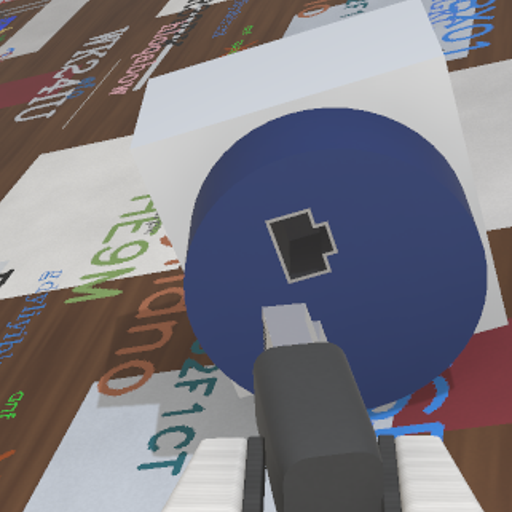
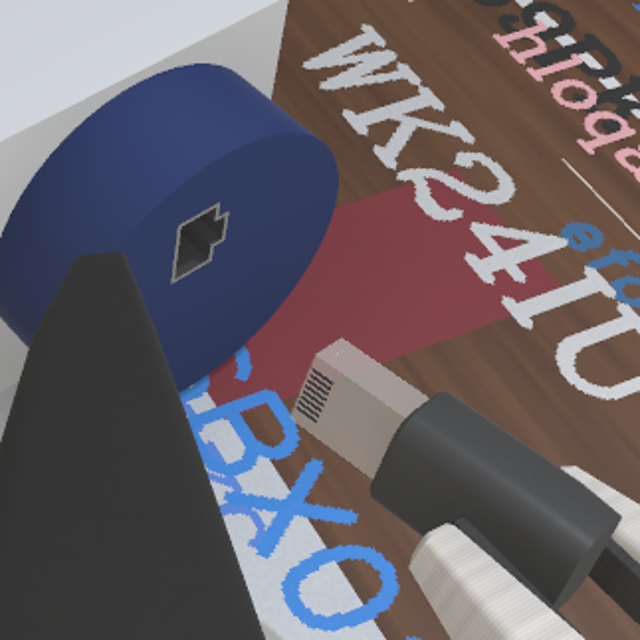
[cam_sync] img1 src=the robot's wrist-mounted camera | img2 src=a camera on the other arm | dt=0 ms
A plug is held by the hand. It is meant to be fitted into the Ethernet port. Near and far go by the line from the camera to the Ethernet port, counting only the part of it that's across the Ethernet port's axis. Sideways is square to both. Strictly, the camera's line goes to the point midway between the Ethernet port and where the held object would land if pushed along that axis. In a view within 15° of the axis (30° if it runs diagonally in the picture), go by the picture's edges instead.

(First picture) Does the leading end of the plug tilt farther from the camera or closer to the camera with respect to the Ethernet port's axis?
Farther

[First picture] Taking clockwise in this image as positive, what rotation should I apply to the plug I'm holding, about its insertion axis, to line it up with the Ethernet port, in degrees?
-16.6°

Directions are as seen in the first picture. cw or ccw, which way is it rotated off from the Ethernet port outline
cw

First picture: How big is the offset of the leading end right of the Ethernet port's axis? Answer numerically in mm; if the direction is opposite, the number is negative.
-3

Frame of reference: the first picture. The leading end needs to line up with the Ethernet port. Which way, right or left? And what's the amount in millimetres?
Right, 3 mm

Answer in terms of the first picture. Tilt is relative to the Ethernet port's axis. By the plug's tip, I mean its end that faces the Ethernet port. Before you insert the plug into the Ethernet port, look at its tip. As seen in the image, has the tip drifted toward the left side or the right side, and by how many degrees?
The left side, 7.7 degrees

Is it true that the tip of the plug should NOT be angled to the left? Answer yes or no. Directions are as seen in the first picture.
yes

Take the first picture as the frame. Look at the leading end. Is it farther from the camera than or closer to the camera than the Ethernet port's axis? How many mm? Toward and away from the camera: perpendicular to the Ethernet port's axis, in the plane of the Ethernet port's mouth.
Farther, 1 mm

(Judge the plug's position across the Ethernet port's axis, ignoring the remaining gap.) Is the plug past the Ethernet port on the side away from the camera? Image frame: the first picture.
Yes
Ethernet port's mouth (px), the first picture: (298, 246)
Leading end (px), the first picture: (284, 337)
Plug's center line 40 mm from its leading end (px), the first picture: (332, 495)
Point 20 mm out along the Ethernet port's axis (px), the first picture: (302, 305)
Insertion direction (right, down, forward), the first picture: [-0.08, -0.57, 0.82]
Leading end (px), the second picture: (314, 377)
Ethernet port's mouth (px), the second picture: (195, 243)
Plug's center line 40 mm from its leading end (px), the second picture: (574, 562)
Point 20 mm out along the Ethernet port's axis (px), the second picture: (288, 329)
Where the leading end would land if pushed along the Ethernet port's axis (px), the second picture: (180, 251)
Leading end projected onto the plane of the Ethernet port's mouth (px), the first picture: (282, 250)

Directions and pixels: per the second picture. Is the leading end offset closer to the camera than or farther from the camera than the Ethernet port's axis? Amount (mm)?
Closer, 2 mm

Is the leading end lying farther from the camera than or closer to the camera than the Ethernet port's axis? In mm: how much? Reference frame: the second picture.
Closer, 2 mm
